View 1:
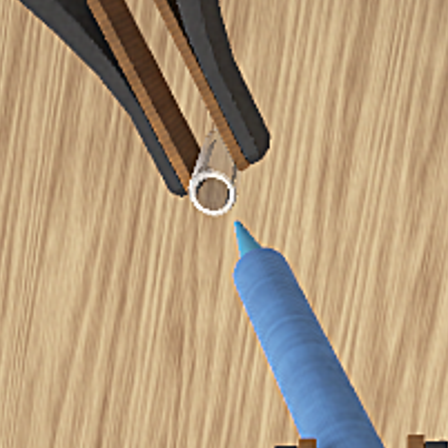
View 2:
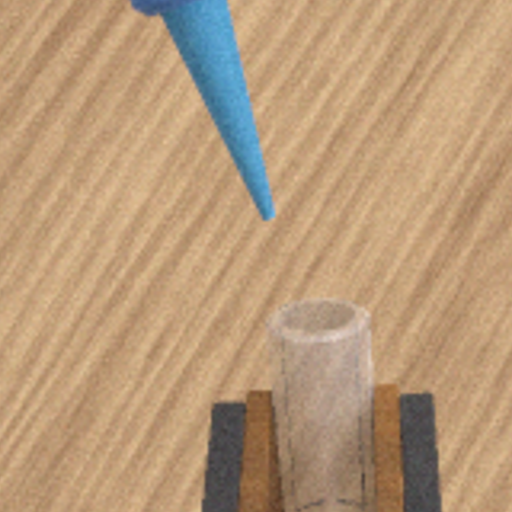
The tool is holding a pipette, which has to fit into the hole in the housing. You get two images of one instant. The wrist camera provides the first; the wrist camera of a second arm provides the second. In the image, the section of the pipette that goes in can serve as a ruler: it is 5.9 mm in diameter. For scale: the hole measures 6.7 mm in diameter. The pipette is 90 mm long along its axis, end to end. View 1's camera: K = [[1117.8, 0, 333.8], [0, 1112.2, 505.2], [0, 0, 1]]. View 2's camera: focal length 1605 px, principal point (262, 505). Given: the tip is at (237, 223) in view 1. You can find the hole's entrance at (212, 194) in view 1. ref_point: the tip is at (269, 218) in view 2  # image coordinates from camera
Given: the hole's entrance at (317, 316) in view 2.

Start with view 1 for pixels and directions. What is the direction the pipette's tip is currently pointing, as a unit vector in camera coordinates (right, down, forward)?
[-0.27, -0.61, 0.75]
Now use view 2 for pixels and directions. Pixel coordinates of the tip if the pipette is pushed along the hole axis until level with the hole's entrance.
(276, 299)
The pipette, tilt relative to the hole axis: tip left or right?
right
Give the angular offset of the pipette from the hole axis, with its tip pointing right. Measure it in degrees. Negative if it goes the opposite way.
+15.2
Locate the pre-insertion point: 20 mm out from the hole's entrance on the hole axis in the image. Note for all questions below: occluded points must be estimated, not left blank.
(302, 90)
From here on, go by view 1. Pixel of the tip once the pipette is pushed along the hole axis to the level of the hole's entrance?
(241, 205)
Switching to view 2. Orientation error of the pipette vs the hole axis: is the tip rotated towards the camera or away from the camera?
towards
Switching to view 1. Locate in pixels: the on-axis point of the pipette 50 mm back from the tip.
(303, 362)
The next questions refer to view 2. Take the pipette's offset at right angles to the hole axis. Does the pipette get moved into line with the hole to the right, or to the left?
right
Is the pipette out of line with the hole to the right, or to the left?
left
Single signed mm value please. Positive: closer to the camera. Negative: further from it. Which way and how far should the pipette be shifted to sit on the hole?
4.6
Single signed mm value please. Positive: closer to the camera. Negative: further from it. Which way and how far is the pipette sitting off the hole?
-4.6
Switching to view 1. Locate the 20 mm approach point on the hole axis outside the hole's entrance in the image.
(198, 241)
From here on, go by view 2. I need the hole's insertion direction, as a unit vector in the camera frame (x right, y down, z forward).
[0.08, 0.86, 0.50]
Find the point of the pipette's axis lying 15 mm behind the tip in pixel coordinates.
(210, 52)
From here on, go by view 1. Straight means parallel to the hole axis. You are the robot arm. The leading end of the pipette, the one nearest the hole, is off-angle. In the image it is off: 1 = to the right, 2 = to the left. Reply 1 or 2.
2
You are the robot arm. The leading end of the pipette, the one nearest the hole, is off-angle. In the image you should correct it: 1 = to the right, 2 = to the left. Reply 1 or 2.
1
